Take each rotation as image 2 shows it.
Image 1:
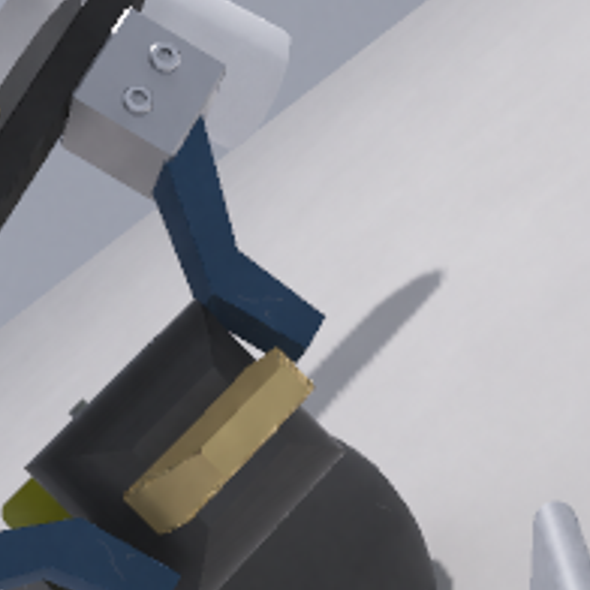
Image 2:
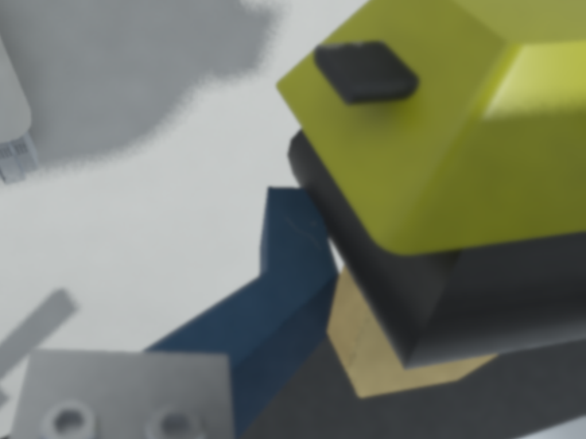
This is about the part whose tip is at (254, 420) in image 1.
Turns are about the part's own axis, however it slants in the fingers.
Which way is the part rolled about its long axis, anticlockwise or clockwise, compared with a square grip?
anticlockwise

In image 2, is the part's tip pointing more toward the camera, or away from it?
away

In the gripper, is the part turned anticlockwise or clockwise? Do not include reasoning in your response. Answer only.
anticlockwise
